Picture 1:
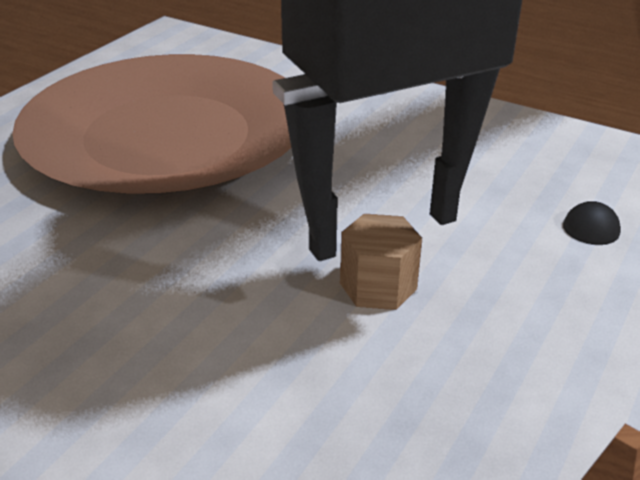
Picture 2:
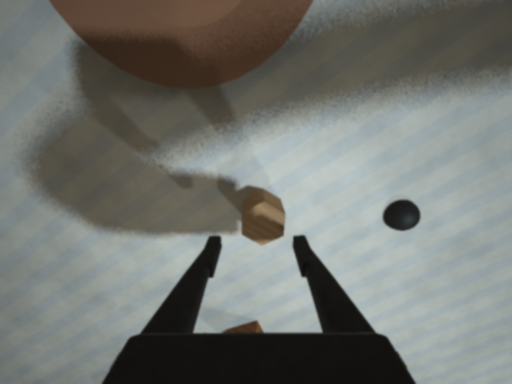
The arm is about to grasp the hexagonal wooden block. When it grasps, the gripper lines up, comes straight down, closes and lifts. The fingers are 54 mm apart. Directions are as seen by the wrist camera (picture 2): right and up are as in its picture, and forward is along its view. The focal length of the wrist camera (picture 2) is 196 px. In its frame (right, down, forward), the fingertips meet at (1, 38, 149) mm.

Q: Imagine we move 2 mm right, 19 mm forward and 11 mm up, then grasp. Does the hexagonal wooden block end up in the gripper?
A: Yes
